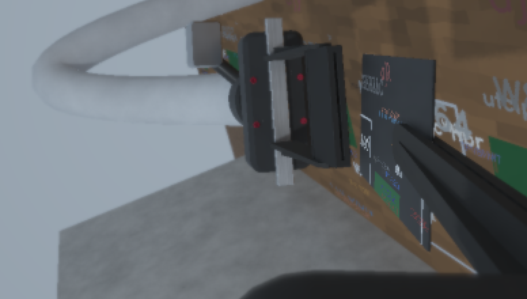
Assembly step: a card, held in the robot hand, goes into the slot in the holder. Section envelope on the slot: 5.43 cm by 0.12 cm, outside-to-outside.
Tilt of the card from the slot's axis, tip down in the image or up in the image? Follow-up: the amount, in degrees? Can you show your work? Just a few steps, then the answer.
Tip at (361, 113)
30 mm back along its center line: (379, 124)
If it were straight, that would be at (391, 116)
The difference has a component of 8.5 px down in the image
At about 2.56 px/mm, that's 8.5 / 2.56 = 3.3 mm
Its back end leans asin(3.3 / 30) = 6° that way, so its tip points up in the image
Final answer: 6° up

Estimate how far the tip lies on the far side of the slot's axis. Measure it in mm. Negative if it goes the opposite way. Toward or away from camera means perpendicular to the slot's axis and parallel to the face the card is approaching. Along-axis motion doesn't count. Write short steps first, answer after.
Tip at (361, 113), slot at (339, 106)
Gap along the axis ≈ 24.8 mm
Pushed straight in, it lands at (342, 111)
Its miss has a component of 4.0 px farther from the camera
Scale that way ≈ 1.91 px/mm
Offset = 4.0 / 1.91 = 2.1 mm
Final answer: +2.1

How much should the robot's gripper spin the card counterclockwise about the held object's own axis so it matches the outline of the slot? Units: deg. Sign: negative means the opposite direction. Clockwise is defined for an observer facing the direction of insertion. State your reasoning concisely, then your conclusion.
Across its tip, its midline runs from (360, 169) to (363, 56)
Matched to the slot, that would run from (365, 169) to (358, 57)
So it's rolled about 5° clockwise
Final answer: +5

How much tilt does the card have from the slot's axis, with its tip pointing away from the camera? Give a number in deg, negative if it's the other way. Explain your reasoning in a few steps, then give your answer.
Tip at (361, 113)
30 mm back along its center line: (379, 124)
If it were straight, that would be at (391, 116)
The difference has a component of 11.1 px closer to the camera
At about 2.4 px/mm, that's 11.1 / 2.4 = 4.6 mm
Its back end leans asin(4.6 / 30) = 9° that way, so its tip points farther from the camera
Final answer: +9

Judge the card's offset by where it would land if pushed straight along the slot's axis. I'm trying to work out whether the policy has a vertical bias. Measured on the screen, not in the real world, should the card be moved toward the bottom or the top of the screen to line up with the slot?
Top

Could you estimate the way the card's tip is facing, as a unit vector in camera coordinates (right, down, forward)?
[0.01, -0.03, 1.00]

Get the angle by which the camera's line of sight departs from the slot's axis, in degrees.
20

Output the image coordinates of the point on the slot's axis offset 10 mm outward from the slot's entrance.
(346, 106)

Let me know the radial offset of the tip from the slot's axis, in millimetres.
3.1
